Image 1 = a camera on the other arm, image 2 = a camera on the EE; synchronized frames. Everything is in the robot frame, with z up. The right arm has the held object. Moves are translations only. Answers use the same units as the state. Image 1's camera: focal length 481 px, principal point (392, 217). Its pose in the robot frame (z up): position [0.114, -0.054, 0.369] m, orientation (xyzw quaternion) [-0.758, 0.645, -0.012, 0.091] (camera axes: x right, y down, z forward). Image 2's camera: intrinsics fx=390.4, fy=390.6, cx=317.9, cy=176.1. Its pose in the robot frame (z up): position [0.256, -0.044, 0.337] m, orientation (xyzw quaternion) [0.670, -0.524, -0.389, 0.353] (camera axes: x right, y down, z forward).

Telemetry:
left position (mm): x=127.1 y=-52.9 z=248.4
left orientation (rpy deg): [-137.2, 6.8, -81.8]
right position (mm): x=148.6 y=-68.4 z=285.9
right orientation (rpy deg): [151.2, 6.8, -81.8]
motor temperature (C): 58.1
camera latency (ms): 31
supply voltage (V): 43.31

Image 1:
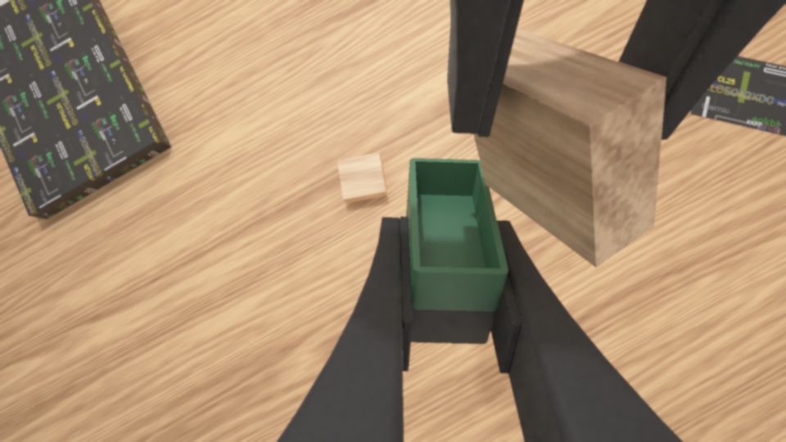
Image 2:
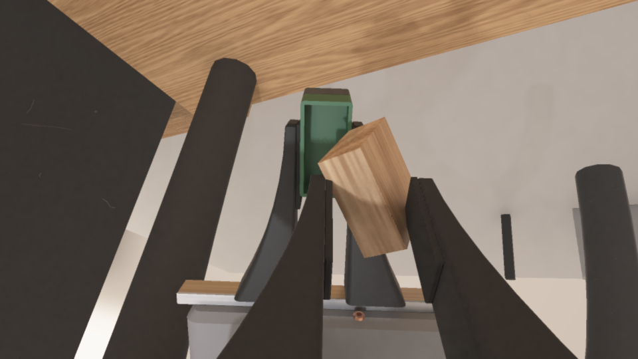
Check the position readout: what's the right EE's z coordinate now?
285.9 mm

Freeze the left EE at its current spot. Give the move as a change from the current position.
x=0.0 y=0.0 z=0.0

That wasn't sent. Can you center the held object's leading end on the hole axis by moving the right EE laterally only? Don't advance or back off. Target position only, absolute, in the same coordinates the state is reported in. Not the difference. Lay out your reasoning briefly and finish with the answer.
Now at x=148.6 y=-68.4 z=285.9
Move by x=-1.0 y=21.9 z=0.8
x: 148.6 - 1.0 = 147.6
y: -68.4 + 21.9 = -46.5
z: 285.9 + 0.8 = 286.7
=> x=147.6 y=-46.5 z=286.7

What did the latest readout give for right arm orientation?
[151.2, 6.8, -81.8]
